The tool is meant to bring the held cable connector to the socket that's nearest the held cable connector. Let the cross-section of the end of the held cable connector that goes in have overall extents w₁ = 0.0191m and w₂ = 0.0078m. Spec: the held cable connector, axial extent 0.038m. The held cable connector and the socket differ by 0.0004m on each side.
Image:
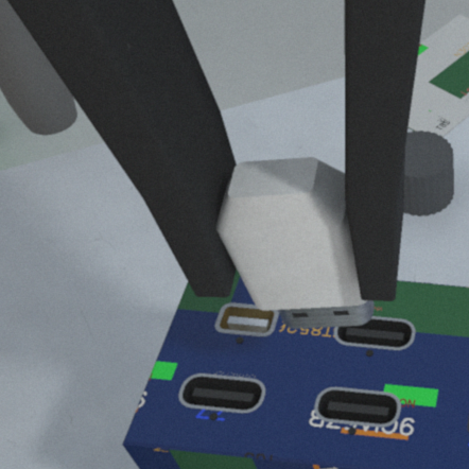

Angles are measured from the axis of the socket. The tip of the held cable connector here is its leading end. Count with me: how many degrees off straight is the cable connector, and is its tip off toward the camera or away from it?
2 degrees, toward the camera.
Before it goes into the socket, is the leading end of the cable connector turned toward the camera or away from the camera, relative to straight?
toward
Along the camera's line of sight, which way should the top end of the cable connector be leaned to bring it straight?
Toward the camera
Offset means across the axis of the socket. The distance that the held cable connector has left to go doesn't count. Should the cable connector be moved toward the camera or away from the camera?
away from the camera
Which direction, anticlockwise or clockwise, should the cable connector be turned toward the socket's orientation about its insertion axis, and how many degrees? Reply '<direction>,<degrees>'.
clockwise,5
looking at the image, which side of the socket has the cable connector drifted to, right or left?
left
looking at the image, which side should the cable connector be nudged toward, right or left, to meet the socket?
right
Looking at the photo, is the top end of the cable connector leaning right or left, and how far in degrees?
Left, 6°
